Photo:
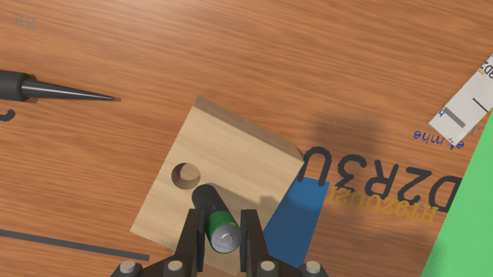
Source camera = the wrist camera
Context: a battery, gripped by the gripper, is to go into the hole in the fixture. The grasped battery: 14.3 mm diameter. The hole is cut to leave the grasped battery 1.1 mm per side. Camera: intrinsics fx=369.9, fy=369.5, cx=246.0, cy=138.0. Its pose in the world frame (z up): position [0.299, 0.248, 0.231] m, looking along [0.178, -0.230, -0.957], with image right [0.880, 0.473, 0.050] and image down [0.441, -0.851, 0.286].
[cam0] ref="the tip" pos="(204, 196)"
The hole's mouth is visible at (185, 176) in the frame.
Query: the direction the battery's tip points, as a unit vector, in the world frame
[-0.18, -0.18, -0.97]

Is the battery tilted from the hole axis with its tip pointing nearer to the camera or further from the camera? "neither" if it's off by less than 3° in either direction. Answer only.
Further

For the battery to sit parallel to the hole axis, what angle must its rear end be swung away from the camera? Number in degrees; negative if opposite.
7.1

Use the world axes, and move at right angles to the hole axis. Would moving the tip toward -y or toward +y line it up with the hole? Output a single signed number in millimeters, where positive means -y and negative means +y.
-2.3

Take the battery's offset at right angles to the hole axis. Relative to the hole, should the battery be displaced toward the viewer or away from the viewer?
Toward the viewer

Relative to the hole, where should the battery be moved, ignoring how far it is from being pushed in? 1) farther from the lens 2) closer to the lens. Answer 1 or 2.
2

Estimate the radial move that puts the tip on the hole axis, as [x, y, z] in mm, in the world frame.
[-13.3, 2.3, 0.0]

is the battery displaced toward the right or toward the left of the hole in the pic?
toward the right

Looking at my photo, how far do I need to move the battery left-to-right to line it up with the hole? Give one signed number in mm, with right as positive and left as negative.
-12.2 mm

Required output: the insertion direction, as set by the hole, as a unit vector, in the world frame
[0.00, 0.00, -1.00]

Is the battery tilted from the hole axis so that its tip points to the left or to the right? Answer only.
Left

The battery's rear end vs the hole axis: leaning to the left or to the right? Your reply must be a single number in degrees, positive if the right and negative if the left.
12.8

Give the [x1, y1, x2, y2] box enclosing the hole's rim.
[171, 162, 200, 189]

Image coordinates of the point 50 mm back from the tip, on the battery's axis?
(226, 238)

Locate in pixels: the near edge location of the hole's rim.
(188, 162)

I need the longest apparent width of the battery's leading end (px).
27 px

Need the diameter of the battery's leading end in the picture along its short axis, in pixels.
24 px

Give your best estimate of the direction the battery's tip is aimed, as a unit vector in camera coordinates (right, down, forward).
[-0.29, -0.21, 0.93]

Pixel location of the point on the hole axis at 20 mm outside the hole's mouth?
(181, 191)

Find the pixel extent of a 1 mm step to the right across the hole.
1.8

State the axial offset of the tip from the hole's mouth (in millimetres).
8.8 mm

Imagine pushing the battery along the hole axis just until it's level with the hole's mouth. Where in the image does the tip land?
(205, 189)

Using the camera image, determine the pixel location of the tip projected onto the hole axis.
(184, 182)

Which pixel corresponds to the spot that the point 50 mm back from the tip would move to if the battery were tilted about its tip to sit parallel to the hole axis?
(197, 248)
